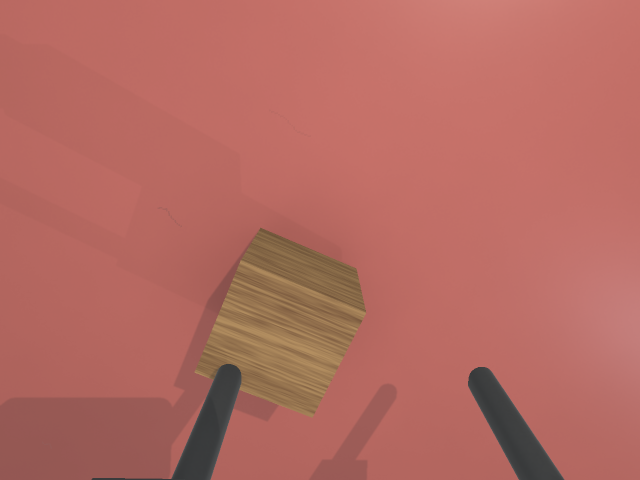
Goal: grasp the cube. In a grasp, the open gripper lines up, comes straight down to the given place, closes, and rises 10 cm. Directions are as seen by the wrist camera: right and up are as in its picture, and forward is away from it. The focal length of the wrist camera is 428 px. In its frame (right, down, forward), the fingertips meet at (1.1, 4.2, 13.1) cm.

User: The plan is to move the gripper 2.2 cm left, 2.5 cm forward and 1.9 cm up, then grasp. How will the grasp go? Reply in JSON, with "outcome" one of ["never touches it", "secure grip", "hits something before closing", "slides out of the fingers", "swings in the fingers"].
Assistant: {"outcome": "secure grip"}
